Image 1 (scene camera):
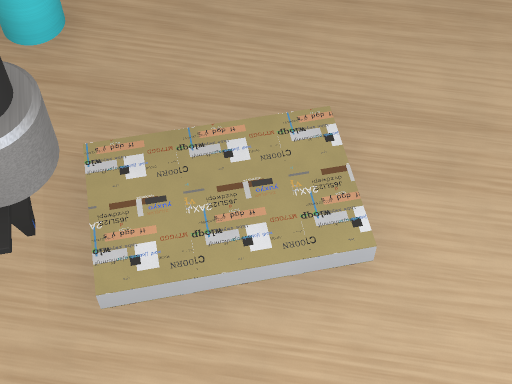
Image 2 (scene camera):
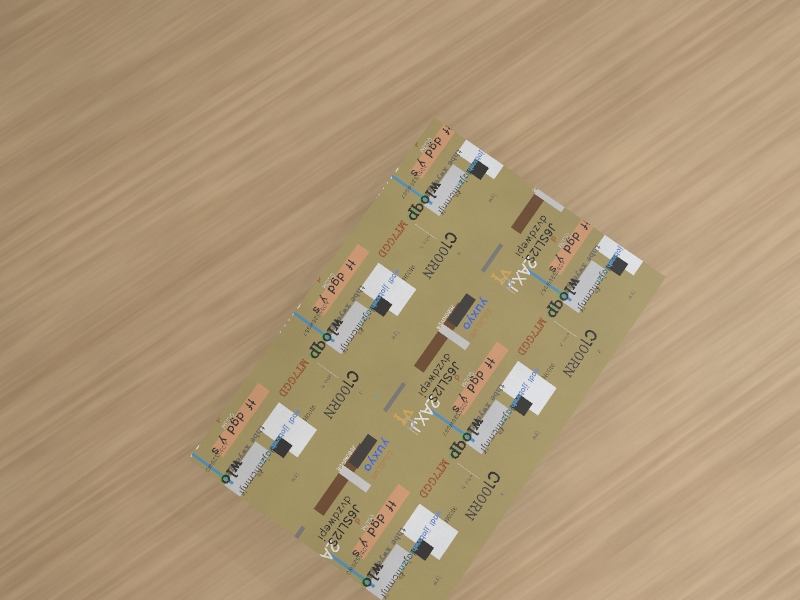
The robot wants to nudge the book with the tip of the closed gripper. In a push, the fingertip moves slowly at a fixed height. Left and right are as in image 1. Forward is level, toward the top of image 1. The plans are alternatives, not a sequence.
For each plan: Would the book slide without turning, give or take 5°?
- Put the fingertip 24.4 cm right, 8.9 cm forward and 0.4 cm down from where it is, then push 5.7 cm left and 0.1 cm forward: No.
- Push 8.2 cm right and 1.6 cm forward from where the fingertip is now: Yes.
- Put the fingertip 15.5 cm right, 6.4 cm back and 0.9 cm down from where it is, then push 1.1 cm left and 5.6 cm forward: Yes.
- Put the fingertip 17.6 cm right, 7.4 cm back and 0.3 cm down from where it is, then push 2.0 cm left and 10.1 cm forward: No.
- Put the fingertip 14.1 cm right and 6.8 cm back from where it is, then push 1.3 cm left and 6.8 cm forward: No.
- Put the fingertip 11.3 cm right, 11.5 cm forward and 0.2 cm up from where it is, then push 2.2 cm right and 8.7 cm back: Yes.
